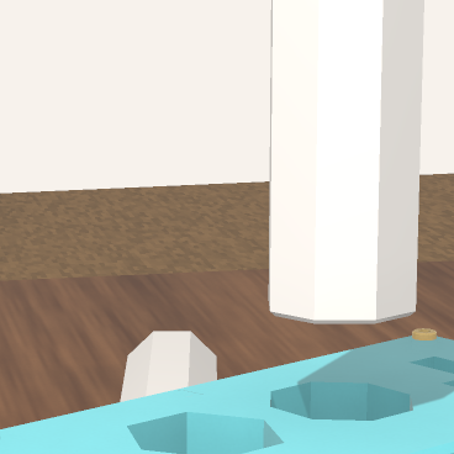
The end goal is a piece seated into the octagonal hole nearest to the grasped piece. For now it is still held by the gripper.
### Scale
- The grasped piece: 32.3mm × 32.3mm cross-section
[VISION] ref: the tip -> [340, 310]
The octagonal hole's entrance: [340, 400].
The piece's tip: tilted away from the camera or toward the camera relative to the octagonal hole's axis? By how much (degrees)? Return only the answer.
Toward, 1°
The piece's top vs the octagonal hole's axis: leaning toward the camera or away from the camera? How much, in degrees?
Away, 1°
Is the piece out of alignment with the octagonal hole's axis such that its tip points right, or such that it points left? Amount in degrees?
0°
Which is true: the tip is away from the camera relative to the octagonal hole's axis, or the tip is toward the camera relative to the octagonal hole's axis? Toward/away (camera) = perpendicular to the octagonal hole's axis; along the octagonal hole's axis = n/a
Toward
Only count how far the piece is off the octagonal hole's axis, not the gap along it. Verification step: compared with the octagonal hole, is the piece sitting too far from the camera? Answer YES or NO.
NO
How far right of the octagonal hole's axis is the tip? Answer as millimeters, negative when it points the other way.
-0.6
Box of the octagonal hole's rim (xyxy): [270, 382, 412, 420]
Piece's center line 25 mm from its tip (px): [342, 203]
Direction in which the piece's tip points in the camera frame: [0.04, 0.97, 0.23]
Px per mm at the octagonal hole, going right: 4.3
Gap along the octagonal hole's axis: 23.5 mm
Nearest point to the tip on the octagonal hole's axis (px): [343, 304]
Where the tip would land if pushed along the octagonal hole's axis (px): [337, 407]
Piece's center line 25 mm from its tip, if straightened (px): [343, 204]
